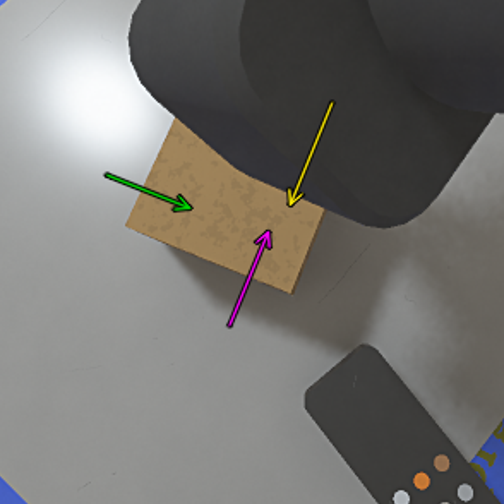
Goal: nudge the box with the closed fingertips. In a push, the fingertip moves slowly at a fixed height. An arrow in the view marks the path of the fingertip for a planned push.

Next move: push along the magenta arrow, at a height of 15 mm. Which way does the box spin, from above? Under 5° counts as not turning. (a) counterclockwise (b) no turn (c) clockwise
a
